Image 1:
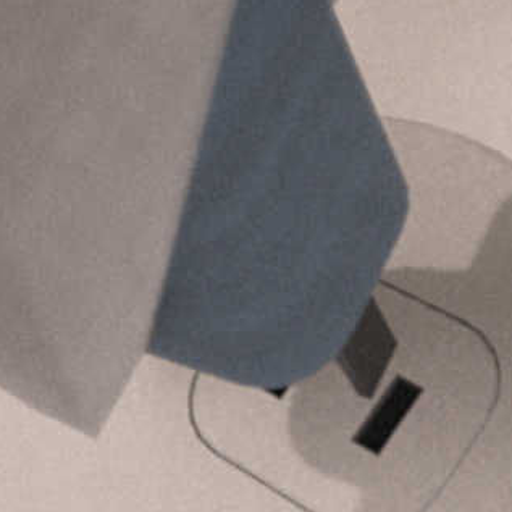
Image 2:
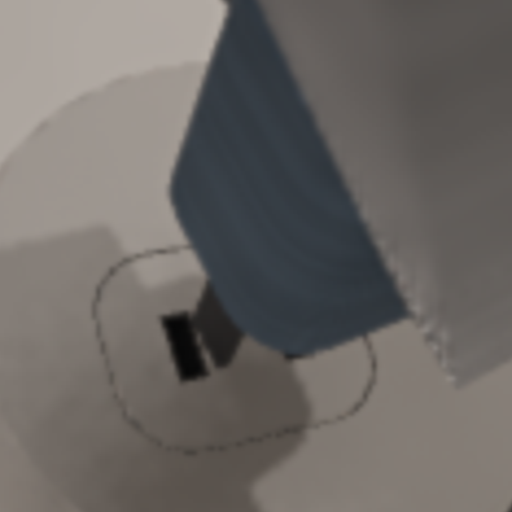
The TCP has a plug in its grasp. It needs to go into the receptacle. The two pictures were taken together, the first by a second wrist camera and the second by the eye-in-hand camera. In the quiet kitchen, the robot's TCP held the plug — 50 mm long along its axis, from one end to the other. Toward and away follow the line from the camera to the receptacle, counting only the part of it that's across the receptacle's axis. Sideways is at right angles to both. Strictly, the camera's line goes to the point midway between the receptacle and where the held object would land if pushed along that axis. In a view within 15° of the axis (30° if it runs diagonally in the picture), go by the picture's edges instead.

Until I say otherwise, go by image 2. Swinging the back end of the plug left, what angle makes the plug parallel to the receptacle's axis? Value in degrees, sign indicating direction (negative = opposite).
0

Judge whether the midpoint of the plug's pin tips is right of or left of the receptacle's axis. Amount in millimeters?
1.6 mm right

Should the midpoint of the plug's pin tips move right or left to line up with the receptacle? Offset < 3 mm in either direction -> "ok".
ok

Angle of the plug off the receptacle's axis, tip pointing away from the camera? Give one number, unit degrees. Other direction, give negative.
0

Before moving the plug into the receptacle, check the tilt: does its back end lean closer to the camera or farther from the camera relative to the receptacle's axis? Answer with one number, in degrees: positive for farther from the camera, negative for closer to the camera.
0

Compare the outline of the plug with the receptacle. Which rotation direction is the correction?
Clockwise

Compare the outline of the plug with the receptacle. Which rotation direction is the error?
Counterclockwise
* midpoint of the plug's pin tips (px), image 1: (323, 353)
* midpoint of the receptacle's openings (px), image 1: (338, 387)
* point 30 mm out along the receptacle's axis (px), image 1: (231, 230)
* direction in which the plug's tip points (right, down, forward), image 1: [0.30, 0.44, 0.84]
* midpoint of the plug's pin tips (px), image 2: (259, 325)
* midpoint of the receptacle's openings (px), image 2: (237, 335)
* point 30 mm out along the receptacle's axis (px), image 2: (314, 184)
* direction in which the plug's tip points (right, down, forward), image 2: [-0.40, 0.46, 0.79]
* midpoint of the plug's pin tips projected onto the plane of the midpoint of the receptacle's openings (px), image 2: (249, 343)
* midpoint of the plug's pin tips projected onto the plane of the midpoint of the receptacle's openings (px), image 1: (336, 373)

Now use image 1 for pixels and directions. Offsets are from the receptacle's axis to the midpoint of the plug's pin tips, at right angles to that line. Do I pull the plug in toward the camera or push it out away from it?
Pull it in toward the camera, 1.5 mm.

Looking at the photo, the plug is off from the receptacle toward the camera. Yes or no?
No
